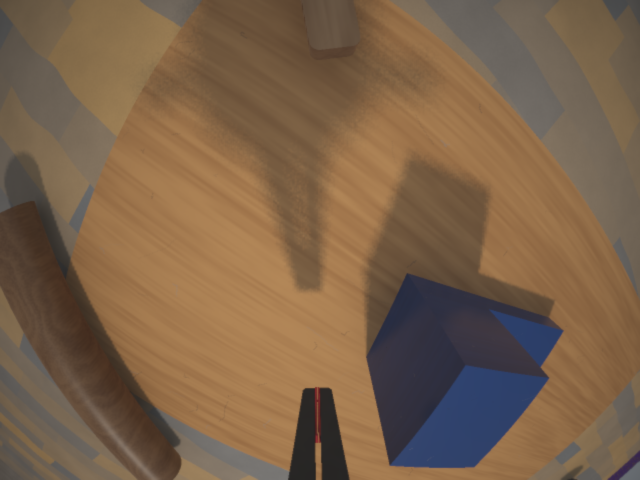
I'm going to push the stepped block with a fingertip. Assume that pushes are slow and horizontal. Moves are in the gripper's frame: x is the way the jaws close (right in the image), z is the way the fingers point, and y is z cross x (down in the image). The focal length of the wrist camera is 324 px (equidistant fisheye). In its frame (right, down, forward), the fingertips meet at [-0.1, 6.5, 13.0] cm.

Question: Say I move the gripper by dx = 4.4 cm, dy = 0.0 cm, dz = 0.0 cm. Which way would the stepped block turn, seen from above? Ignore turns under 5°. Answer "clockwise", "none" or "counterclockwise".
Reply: none

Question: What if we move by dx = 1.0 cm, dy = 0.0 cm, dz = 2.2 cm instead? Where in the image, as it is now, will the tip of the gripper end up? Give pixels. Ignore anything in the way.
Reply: [337, 359]

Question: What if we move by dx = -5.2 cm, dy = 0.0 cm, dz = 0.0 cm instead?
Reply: [201, 386]

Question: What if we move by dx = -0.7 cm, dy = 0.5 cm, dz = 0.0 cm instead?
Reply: [301, 399]

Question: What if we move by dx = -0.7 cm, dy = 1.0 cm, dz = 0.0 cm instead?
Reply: [301, 405]

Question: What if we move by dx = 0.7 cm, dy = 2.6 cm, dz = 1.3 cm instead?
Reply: [331, 406]

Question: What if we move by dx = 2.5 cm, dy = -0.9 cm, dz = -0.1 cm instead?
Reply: [378, 375]

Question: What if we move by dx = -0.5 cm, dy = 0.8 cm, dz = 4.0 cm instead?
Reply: [307, 349]

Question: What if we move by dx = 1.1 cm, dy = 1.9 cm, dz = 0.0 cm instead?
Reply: [341, 417]
